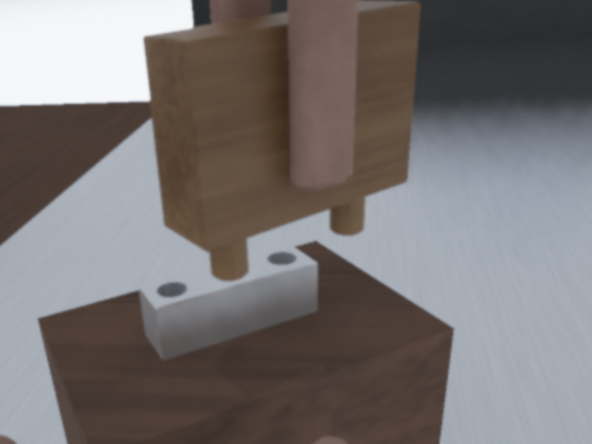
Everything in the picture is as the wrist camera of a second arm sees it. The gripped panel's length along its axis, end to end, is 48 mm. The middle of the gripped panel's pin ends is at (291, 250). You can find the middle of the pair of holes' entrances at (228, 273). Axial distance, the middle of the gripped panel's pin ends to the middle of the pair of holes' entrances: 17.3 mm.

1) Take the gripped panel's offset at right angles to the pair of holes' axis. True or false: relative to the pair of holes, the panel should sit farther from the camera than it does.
True

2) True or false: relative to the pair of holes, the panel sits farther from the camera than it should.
False

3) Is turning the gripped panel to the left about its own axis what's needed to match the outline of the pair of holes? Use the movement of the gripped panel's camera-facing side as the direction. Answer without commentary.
yes

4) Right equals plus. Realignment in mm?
-15.3 mm

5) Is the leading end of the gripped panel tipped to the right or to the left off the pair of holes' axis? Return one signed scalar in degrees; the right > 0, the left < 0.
0
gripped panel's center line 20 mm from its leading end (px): (290, 163)
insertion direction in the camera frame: [0.08, 0.89, 0.45]
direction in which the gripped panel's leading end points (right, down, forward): [0.08, 0.89, 0.45]
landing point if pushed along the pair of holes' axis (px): (292, 317)
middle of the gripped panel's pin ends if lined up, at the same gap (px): (224, 213)
